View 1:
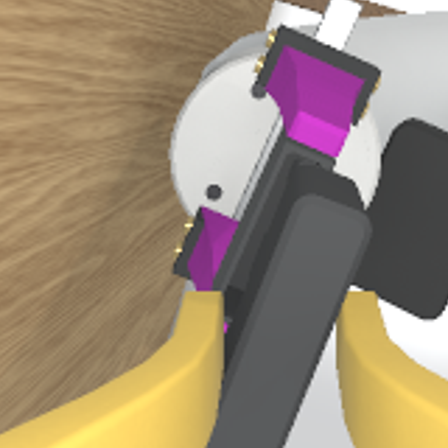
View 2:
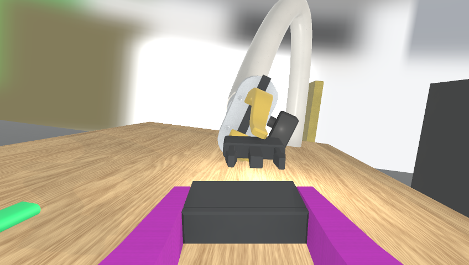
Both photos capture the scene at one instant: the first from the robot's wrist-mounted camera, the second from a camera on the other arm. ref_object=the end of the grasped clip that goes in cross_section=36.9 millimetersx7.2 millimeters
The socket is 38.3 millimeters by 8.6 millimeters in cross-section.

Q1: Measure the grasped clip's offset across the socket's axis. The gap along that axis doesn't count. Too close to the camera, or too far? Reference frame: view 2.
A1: Too far.
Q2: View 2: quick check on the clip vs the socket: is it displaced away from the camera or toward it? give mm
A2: away from the camera, 3.6 mm
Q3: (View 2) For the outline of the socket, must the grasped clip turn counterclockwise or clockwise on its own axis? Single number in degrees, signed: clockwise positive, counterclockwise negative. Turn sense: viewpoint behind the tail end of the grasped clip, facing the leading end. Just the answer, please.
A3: 3
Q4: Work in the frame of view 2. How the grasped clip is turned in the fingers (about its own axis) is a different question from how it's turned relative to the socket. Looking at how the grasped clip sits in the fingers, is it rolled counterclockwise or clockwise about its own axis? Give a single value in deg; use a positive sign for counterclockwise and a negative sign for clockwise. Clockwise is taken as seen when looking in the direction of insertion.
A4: -21
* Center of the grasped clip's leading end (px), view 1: (278, 258)
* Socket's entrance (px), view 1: (270, 239)
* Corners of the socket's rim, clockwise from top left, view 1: (288, 149), (326, 166), (252, 327), (215, 311)
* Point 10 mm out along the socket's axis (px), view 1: (269, 252)
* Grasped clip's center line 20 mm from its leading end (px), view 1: (278, 296)
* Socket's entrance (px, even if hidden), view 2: (242, 194)
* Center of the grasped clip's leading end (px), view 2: (256, 162)
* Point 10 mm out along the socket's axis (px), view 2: (242, 184)
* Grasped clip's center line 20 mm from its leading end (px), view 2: (254, 152)
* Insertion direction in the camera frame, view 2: [0.00, 0.22, -0.97]
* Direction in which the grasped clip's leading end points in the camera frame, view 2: [0.00, 0.22, -0.97]
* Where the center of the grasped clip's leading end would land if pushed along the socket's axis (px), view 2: (265, 198)
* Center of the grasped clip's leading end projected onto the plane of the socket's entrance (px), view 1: (278, 195)
